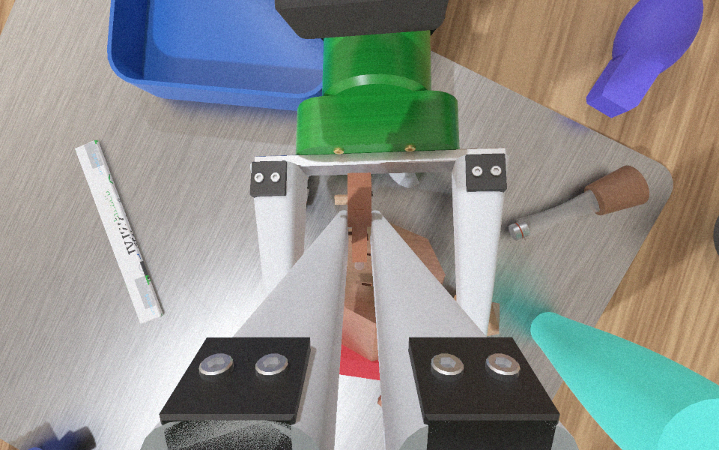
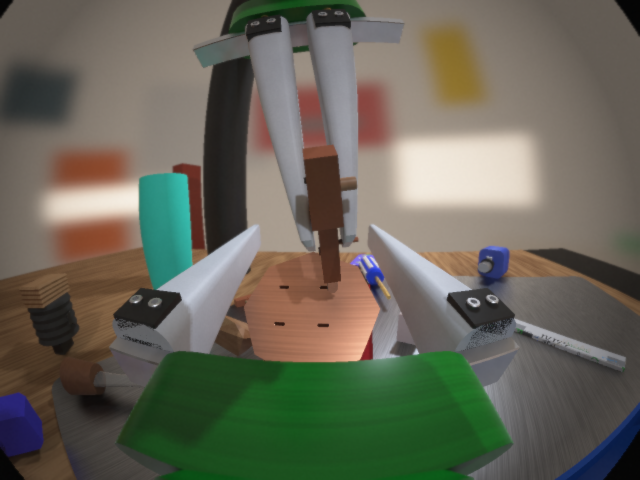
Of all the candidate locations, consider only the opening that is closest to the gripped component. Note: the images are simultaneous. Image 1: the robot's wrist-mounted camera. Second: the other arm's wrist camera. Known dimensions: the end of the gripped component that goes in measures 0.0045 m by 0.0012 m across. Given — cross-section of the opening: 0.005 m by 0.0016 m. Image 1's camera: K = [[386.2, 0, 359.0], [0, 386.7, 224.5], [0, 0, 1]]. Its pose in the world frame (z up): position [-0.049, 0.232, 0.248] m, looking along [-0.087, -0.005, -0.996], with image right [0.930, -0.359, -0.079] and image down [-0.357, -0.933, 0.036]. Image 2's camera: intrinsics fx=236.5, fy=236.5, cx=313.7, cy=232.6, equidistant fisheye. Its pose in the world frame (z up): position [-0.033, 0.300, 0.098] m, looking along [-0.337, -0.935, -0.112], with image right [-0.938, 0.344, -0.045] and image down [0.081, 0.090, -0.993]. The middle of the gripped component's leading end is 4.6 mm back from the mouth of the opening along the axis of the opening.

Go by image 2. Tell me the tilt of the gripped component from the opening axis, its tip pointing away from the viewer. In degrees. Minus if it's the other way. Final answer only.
-7

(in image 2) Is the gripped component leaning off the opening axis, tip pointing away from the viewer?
no

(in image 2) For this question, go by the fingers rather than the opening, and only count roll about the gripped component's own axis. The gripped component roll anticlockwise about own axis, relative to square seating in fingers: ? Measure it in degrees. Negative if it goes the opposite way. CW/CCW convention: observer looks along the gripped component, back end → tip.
+2

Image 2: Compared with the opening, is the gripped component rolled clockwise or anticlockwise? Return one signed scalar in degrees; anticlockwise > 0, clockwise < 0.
+9

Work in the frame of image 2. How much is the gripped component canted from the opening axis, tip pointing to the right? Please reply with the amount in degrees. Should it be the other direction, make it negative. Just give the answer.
-2

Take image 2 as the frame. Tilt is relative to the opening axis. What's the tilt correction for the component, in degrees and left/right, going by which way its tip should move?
2° right

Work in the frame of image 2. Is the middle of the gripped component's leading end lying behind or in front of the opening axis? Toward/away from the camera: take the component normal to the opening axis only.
in front

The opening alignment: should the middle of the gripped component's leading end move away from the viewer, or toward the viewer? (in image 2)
away

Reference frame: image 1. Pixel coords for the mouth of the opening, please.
(366, 284)

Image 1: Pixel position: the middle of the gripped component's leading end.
(359, 269)

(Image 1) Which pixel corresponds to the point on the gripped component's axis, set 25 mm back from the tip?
(359, 242)

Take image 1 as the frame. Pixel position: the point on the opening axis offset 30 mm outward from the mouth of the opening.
(368, 245)

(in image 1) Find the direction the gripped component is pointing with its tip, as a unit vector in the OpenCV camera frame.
[0.00, 0.58, 0.82]

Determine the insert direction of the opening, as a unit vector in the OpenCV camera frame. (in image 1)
[-0.02, 0.67, 0.74]

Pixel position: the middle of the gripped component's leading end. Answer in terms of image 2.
(333, 292)

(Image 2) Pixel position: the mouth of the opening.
(324, 287)

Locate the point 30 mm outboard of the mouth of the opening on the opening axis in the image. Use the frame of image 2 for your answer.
(317, 251)

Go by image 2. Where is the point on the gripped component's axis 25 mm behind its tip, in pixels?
(329, 256)

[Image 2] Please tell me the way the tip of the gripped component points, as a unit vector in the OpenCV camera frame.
[0.11, 0.71, 0.69]

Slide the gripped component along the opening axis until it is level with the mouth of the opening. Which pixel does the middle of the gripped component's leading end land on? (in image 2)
(333, 296)

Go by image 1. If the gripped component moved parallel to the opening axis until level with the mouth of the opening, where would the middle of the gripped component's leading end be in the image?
(359, 275)

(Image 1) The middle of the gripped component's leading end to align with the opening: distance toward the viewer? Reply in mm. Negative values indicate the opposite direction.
+5

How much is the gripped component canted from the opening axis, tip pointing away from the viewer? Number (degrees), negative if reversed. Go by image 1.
+7

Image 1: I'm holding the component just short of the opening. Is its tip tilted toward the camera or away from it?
Away from the camera.

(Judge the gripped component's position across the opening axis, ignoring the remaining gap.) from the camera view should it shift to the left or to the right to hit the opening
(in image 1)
to the right

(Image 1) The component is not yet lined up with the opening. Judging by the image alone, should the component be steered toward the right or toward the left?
Toward the right
